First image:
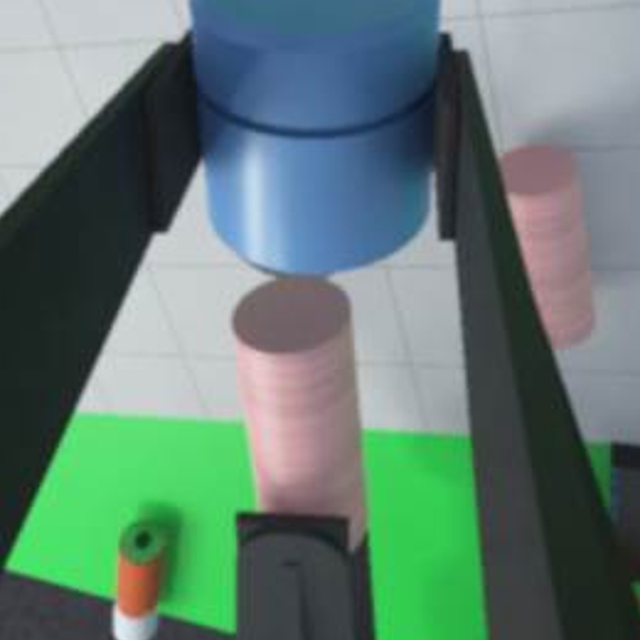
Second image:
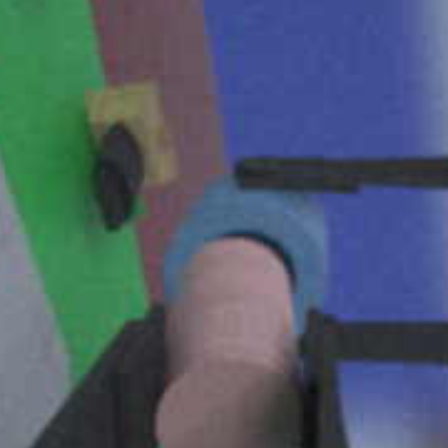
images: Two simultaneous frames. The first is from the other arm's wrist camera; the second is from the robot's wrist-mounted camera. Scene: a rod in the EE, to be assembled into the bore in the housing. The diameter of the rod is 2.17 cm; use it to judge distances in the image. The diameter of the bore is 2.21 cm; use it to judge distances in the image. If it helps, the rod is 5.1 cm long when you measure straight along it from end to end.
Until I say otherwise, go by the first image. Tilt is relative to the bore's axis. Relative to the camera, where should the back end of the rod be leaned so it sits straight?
Away from the camera

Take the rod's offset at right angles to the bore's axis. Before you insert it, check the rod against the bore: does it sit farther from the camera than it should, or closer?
Farther

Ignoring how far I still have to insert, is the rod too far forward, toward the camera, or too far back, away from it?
It's too far back.

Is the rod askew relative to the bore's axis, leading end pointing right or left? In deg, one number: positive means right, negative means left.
-4
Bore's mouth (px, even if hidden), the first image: [320, 198]
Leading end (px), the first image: [291, 312]
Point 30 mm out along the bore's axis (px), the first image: [323, 330]
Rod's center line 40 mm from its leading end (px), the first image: [310, 476]
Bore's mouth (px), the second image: [245, 279]
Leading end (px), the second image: [234, 290]
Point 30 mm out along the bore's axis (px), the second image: [232, 324]
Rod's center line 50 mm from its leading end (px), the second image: [231, 420]
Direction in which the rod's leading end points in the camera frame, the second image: [-0.08, -0.41, 0.91]
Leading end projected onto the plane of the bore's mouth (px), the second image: [245, 255]
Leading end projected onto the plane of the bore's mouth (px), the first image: [286, 196]
